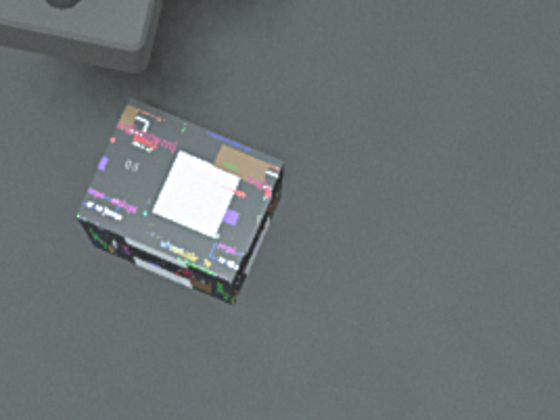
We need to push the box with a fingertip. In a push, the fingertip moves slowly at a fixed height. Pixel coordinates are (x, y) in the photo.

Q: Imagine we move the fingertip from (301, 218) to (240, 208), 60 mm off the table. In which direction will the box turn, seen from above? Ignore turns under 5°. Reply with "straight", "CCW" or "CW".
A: straight

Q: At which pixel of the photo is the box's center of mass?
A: (184, 206)

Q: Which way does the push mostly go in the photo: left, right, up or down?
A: left
